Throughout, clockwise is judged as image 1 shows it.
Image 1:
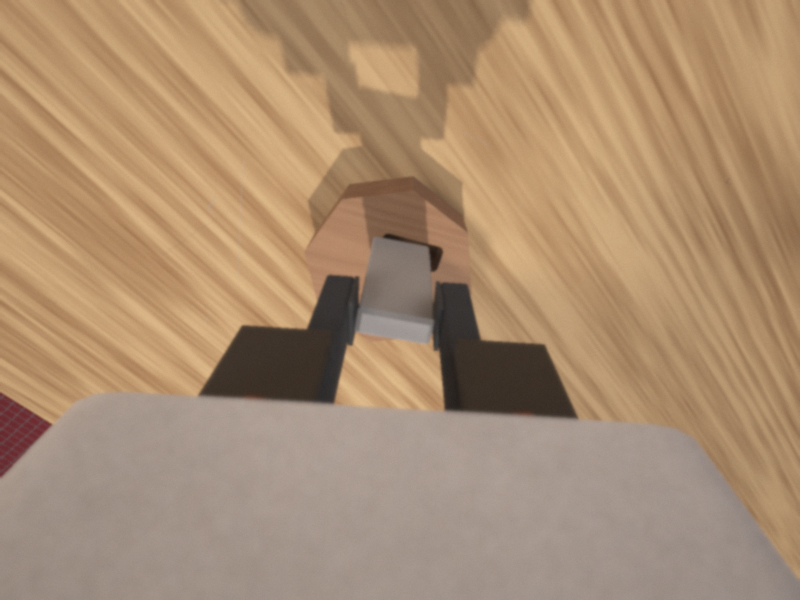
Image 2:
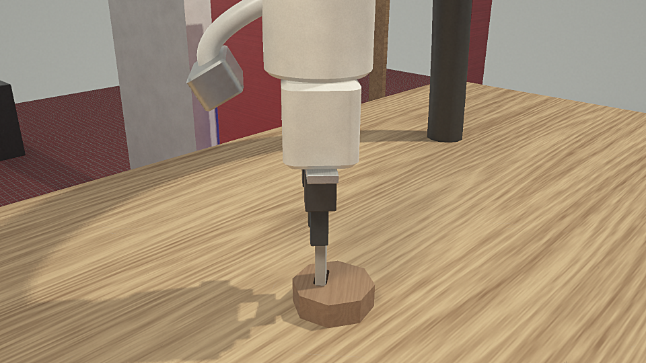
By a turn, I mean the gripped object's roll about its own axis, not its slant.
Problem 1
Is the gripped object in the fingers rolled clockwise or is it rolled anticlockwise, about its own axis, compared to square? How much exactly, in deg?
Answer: Clockwise, 8 degrees
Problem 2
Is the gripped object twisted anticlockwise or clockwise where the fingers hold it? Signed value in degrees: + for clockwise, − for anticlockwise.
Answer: 8
